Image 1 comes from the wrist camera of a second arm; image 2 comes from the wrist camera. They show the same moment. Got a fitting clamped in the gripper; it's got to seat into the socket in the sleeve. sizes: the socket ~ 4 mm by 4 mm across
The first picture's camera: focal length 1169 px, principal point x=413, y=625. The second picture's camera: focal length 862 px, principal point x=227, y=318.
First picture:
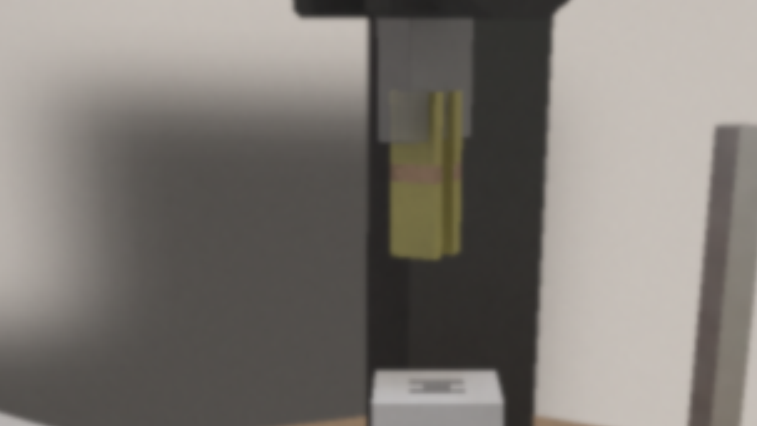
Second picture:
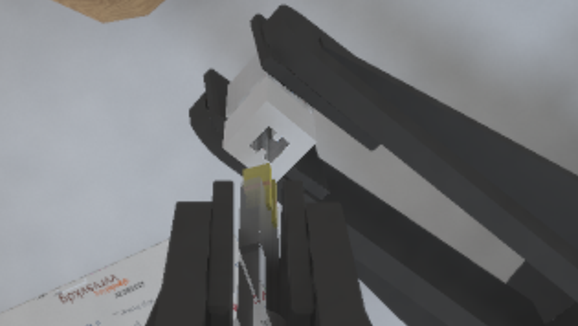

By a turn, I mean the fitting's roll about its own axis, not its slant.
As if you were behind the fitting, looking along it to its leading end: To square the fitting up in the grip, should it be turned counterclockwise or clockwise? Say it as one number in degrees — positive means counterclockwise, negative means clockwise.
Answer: -18
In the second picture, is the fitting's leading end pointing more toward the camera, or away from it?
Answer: Away
